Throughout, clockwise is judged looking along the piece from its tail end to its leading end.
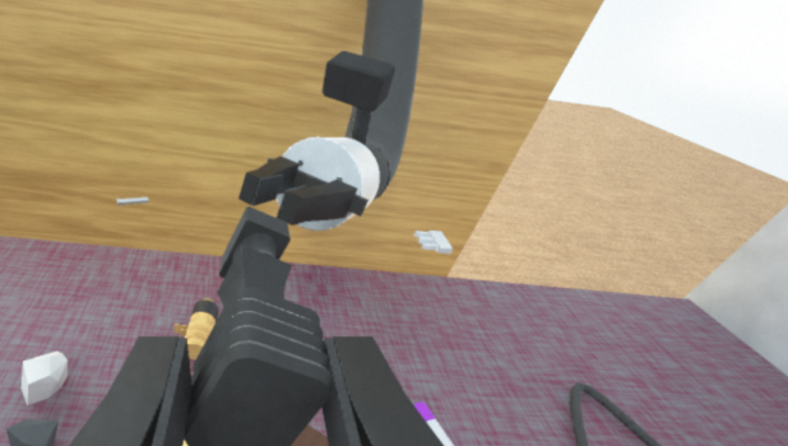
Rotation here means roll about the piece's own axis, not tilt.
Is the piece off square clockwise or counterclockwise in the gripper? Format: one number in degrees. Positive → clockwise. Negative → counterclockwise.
24.8
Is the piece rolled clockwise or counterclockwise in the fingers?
clockwise
